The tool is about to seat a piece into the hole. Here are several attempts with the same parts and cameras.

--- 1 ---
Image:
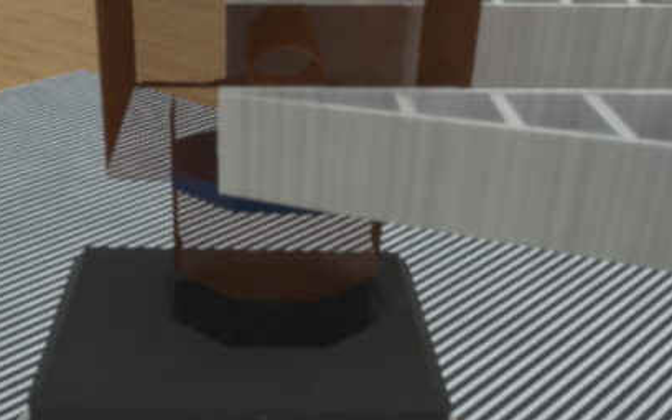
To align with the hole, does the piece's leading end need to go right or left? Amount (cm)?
0.0 cm
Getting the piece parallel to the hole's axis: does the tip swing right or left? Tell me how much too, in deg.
0 degrees
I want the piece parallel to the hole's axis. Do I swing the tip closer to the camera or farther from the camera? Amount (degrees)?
0 degrees

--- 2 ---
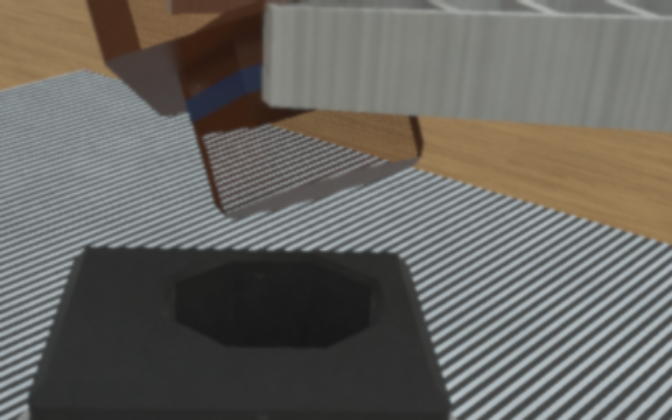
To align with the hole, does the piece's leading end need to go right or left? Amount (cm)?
left, 0.6 cm
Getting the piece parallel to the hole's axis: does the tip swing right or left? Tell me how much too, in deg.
left, 18 degrees
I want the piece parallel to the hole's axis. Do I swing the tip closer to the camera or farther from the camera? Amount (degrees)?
farther, 24 degrees

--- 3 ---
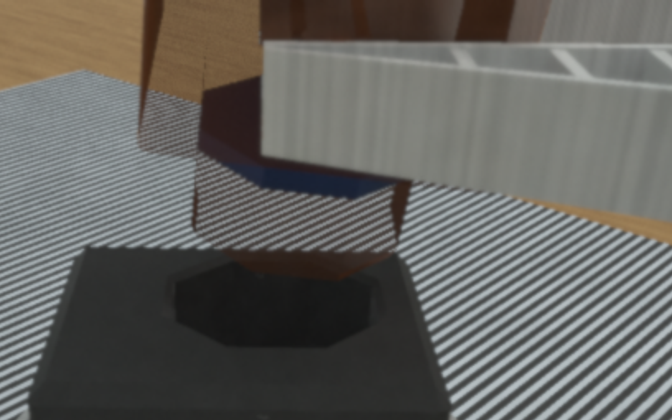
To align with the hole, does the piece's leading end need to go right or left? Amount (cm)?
left, 0.2 cm
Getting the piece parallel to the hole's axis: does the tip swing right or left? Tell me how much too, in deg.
right, 6 degrees
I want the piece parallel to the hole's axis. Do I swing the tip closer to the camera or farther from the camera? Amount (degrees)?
closer, 8 degrees

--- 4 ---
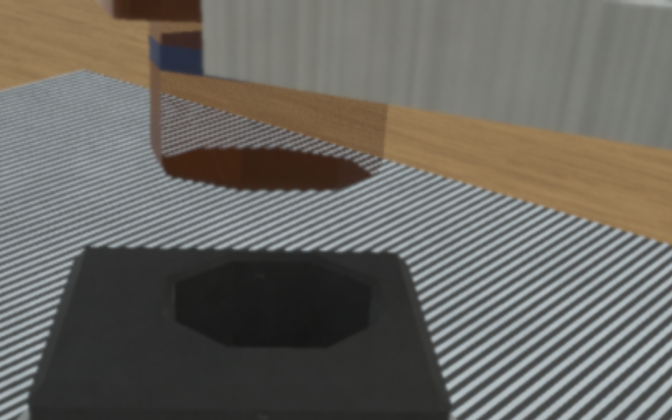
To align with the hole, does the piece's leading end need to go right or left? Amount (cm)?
right, 0.2 cm
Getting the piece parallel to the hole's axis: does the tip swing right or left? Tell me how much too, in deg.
right, 1 degree
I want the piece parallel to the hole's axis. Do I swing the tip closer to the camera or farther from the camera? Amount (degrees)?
farther, 7 degrees

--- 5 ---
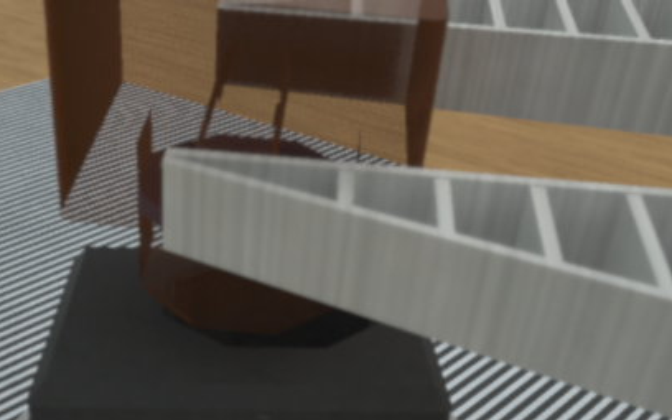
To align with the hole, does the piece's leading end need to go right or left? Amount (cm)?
right, 0.4 cm
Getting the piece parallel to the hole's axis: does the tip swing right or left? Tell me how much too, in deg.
right, 2 degrees
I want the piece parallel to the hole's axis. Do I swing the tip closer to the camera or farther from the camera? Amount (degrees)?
closer, 7 degrees

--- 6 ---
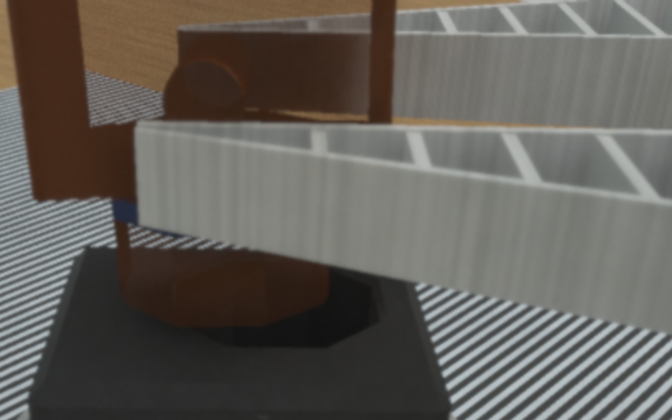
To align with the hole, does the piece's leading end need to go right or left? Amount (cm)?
right, 0.7 cm
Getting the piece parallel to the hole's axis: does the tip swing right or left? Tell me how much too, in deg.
left, 3 degrees
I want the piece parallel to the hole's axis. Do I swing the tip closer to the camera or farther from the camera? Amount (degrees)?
farther, 5 degrees

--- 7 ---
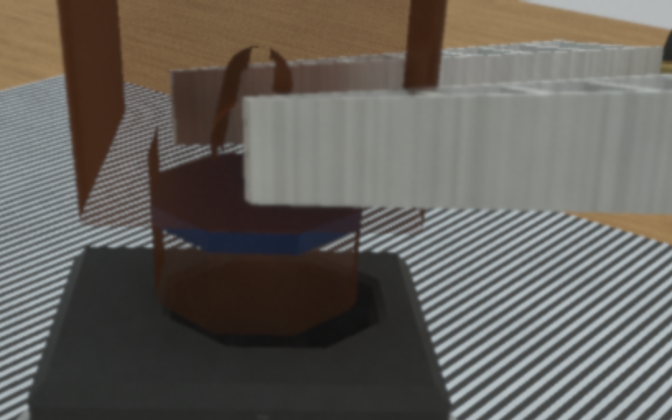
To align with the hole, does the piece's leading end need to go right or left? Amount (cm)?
right, 0.3 cm
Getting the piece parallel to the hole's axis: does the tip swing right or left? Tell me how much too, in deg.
left, 1 degree
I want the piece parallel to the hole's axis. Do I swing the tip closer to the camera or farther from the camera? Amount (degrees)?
closer, 2 degrees

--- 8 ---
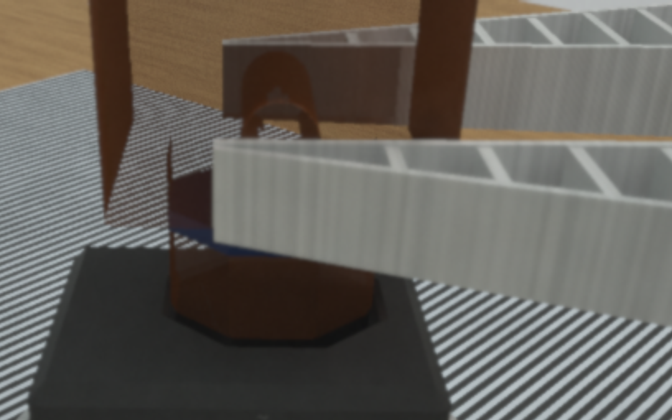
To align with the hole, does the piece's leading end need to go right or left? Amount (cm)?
right, 0.1 cm
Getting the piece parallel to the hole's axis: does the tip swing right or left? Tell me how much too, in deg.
0 degrees
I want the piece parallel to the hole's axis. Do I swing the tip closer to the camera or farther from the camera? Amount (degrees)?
0 degrees
